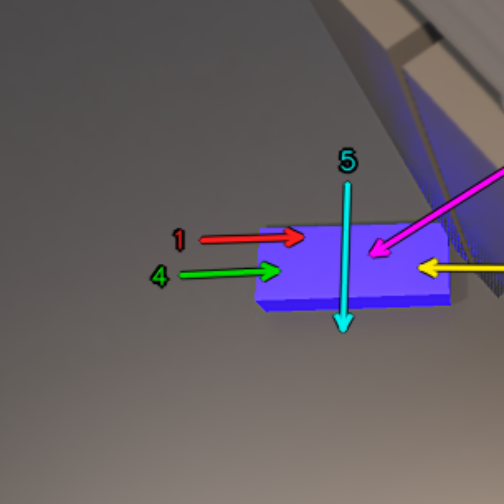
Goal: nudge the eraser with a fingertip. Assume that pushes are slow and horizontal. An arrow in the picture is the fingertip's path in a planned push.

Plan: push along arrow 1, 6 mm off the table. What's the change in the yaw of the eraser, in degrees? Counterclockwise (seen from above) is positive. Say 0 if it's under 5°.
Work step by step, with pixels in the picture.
The push goes from (202, 240) to (300, 237).
In the picture, it goes mostly right.
The center of mass is at (356, 267).
The push's line passes above the center of mass.
Pushing right, above the center of mass, turns it clockwise.
Answer: -10
